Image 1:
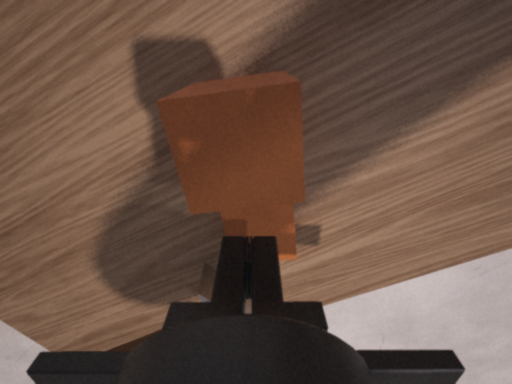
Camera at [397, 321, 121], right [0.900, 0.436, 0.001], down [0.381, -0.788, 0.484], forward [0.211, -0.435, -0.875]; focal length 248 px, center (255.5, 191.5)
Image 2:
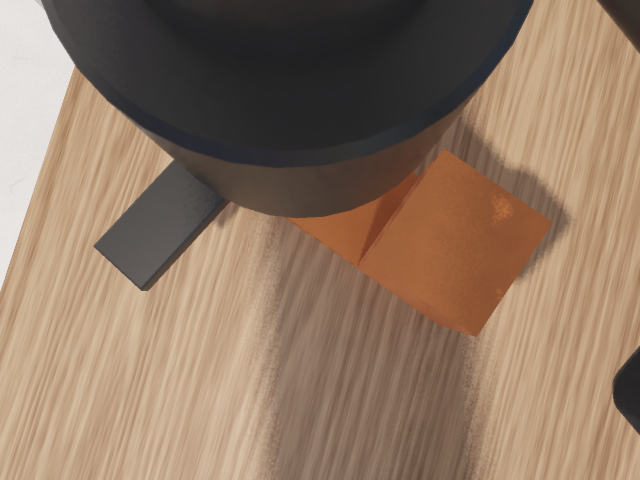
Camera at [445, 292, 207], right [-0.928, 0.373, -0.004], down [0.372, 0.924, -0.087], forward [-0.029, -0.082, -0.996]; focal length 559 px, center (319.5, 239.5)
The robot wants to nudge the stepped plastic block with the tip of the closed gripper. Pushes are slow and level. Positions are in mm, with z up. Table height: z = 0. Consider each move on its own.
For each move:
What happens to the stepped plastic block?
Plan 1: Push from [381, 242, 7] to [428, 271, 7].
It slides, and turns counterclockwise by about 50° (seen from above).
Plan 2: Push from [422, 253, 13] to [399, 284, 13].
It slides, and turns clockwise by about 5° (seen from above).
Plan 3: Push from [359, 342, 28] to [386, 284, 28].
It slides, and turns counterclockwise by about 15° (seen from above).
